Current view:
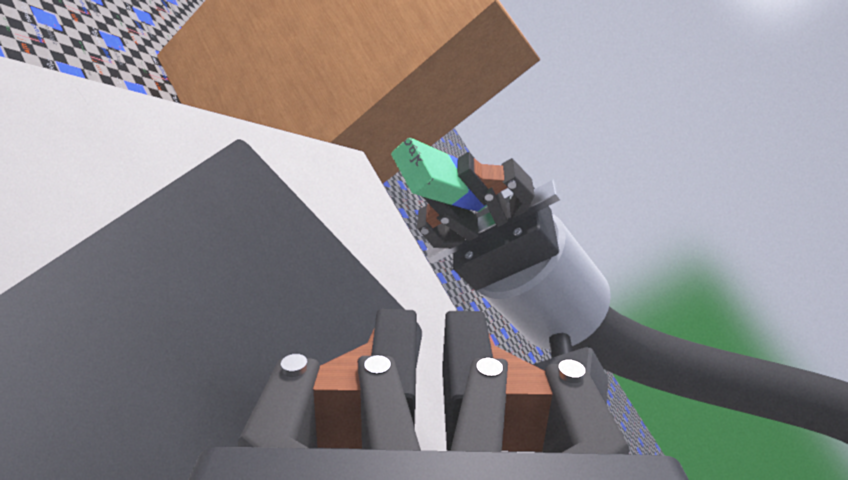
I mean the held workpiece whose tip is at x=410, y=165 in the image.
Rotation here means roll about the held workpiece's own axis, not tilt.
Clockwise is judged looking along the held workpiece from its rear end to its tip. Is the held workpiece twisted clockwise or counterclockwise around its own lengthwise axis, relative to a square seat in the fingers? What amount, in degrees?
clockwise, 9 degrees
